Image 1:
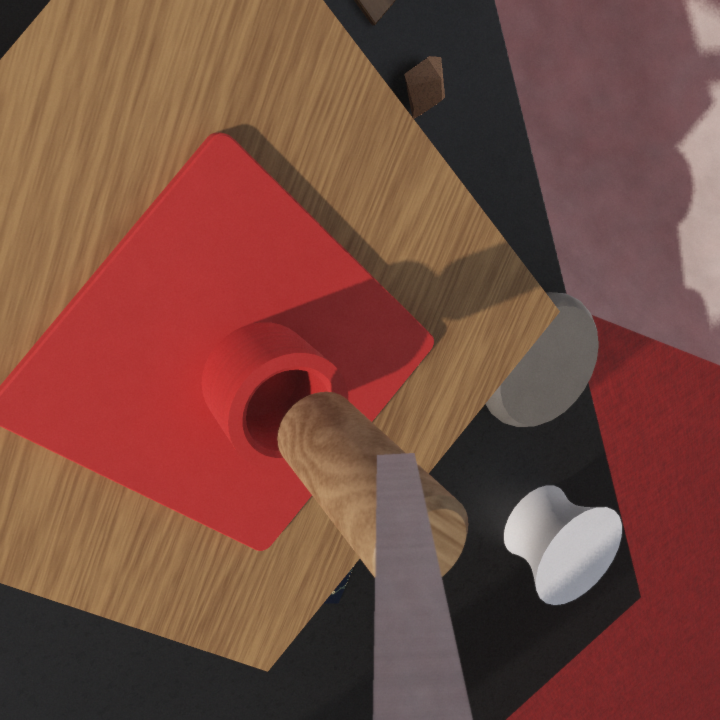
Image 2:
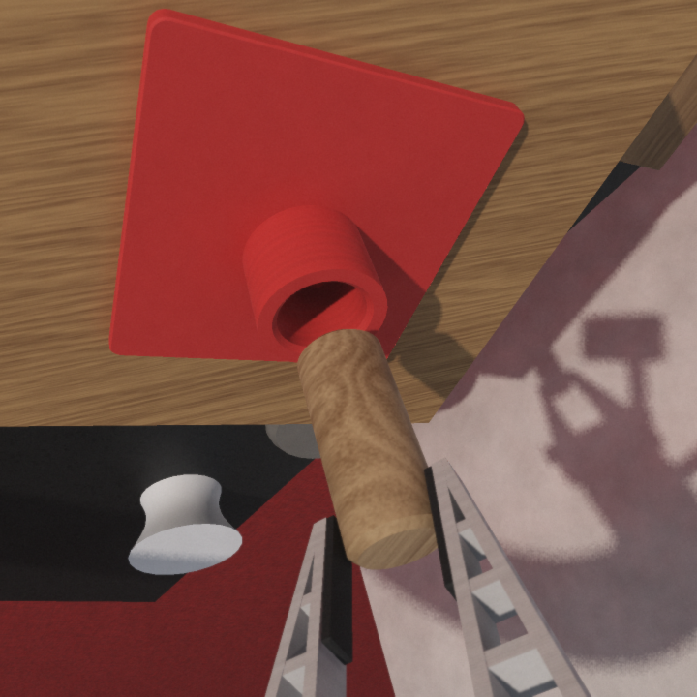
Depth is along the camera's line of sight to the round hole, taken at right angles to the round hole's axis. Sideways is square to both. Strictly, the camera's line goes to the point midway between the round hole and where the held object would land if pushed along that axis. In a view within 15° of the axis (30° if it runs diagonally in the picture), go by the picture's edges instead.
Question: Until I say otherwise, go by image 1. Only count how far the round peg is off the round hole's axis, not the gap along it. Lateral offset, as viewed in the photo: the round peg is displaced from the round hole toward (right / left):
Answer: Right
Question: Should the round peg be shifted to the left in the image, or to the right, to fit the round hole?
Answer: It should be shifted to the left.
